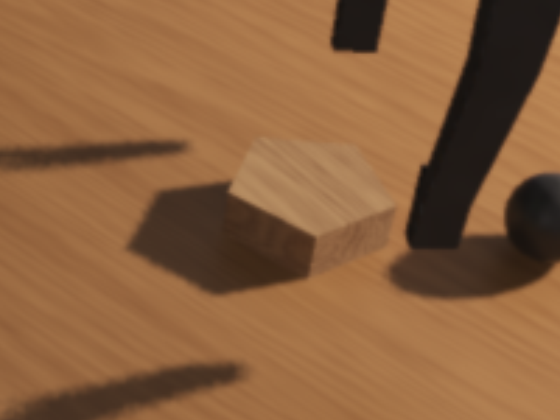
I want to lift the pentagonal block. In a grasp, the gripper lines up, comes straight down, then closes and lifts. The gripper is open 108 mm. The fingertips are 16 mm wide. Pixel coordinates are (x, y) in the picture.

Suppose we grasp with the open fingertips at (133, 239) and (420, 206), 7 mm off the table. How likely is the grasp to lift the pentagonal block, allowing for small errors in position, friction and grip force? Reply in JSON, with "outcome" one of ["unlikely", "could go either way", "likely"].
{"outcome": "likely"}
